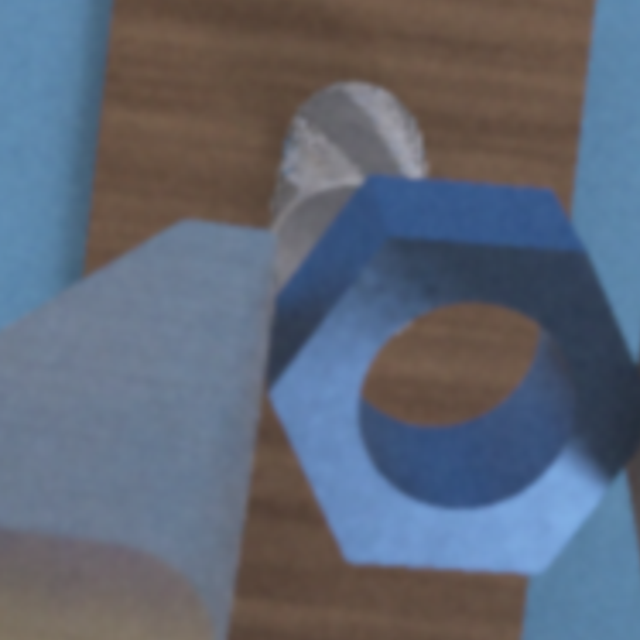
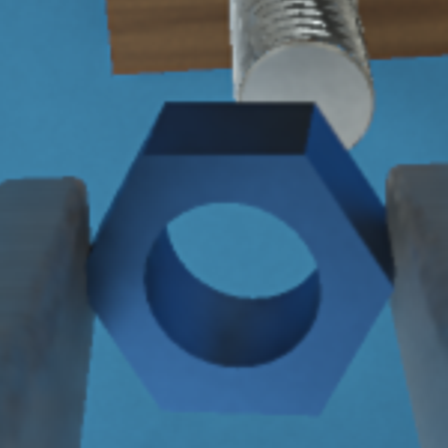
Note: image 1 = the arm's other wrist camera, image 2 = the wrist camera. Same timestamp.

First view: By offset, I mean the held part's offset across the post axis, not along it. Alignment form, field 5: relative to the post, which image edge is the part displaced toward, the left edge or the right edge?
Right edge

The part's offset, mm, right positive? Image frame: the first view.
5 mm

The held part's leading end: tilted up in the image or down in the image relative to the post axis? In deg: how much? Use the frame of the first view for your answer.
up, 8°

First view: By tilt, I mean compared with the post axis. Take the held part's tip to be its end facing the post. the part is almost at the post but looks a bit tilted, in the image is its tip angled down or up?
its tip is angled up.
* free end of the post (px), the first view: [349, 264]
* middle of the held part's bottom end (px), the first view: [439, 331]
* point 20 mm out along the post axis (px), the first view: [346, 371]
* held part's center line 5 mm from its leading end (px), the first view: [454, 374]
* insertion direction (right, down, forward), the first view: [0.03, -0.03, 1.00]
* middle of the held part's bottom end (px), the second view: [247, 221]
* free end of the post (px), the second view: [306, 105]
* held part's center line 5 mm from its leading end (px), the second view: [238, 258]
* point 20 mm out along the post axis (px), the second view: [328, 269]
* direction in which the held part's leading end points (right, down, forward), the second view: [0.18, -0.19, 0.96]
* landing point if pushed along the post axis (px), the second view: [241, 116]
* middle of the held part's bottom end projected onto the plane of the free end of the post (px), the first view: [431, 263]

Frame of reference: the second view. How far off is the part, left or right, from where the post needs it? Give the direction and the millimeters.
5 mm left

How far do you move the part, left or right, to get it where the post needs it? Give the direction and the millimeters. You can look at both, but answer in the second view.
5 mm right

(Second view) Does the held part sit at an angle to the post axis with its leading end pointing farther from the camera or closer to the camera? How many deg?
farther, 7°

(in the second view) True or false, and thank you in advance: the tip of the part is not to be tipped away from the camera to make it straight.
True
